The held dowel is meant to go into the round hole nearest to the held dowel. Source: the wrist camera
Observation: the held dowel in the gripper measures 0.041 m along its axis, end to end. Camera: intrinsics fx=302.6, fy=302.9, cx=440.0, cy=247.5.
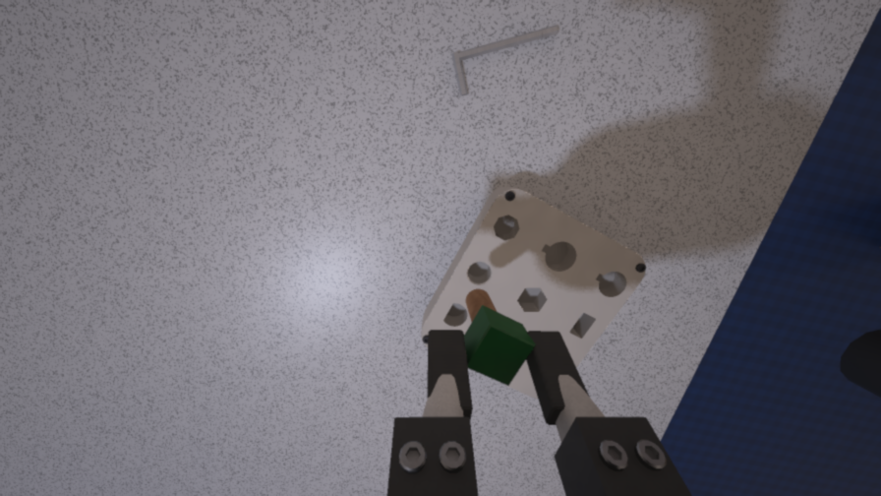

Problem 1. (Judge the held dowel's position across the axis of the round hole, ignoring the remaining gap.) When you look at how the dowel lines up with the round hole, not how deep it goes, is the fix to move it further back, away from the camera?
No
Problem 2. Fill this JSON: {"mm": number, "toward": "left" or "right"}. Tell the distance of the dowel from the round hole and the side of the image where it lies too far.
{"mm": 4.3, "toward": "left"}
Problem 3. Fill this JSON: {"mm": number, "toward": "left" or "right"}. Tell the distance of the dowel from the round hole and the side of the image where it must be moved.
{"mm": 4.3, "toward": "right"}
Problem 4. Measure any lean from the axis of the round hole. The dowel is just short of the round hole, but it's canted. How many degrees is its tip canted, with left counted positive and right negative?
+3°
